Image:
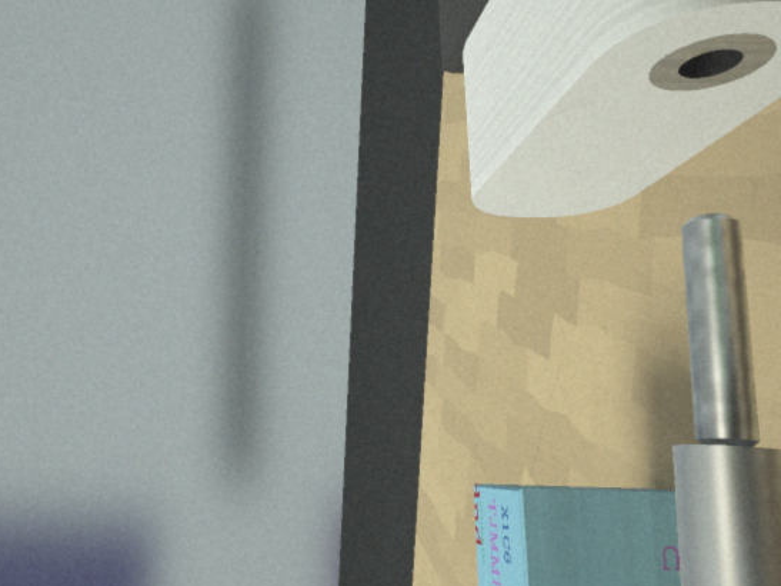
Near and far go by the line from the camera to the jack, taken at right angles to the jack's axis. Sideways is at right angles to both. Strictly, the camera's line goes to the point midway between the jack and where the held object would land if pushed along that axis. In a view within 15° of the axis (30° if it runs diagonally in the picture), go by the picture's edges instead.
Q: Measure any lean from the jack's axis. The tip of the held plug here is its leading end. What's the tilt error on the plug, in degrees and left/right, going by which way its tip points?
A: 3° right

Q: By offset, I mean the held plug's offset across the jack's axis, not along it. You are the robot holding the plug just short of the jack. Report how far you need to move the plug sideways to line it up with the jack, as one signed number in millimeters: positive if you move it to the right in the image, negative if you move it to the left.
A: +1.5 mm
